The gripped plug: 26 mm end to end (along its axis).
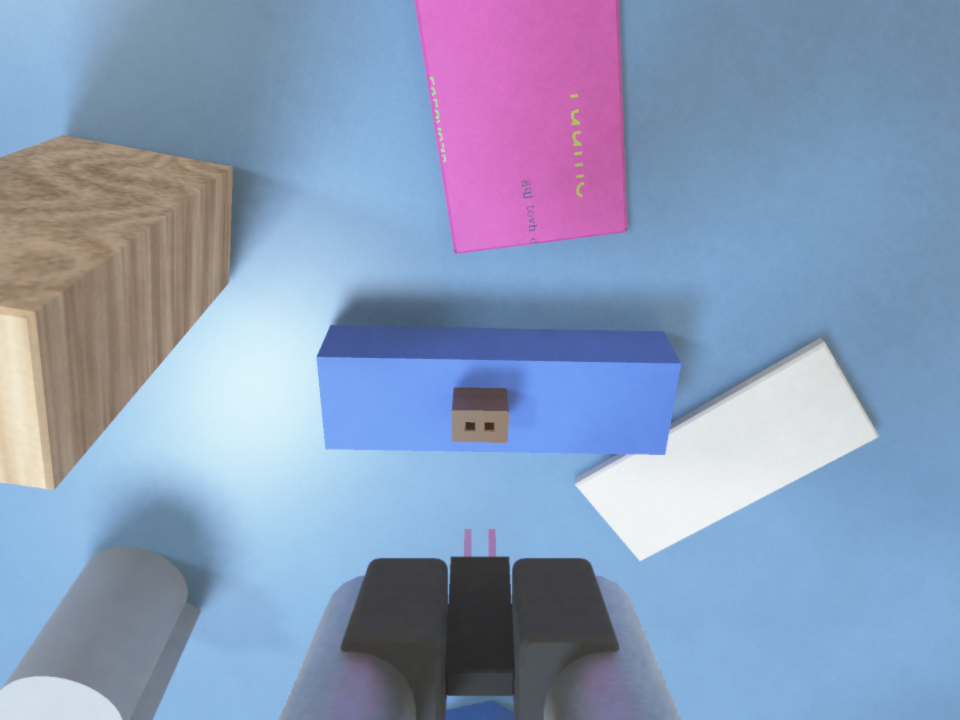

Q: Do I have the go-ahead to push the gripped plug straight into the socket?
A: Yes. It's lined up and straight, so guide it straight in.
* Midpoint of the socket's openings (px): [480, 426]
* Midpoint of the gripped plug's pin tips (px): [480, 531]
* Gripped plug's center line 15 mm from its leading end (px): [480, 610]
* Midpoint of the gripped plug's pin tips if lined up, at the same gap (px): [480, 531]
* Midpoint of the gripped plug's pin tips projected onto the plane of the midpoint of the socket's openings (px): [480, 426]
